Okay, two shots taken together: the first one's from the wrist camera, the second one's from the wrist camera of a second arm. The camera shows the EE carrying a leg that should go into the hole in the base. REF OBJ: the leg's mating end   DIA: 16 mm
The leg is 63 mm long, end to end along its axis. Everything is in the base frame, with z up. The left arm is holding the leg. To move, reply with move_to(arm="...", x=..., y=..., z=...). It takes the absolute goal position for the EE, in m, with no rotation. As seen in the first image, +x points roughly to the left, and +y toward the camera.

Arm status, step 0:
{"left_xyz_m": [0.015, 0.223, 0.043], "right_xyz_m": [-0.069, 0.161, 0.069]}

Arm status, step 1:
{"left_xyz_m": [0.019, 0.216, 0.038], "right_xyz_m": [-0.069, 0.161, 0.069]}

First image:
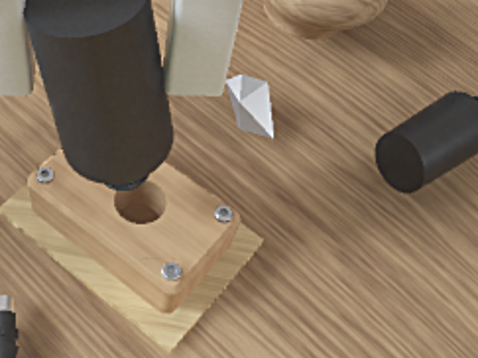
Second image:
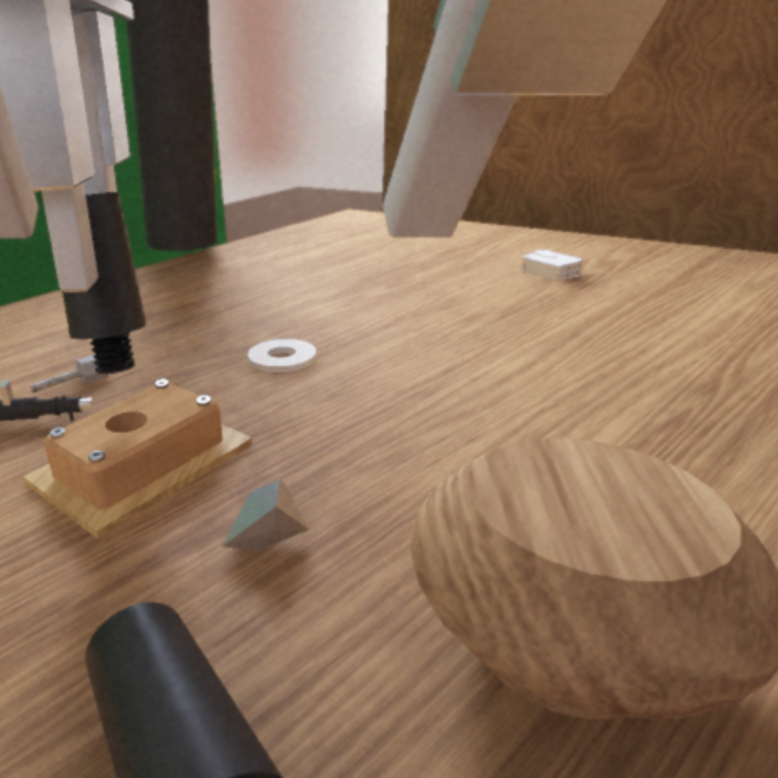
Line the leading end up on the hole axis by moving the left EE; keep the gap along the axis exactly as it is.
move_to(arm="left", x=0.013, y=0.214, z=0.038)
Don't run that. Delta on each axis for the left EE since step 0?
[0.004, -0.007, -0.005]
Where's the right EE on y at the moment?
0.161 m
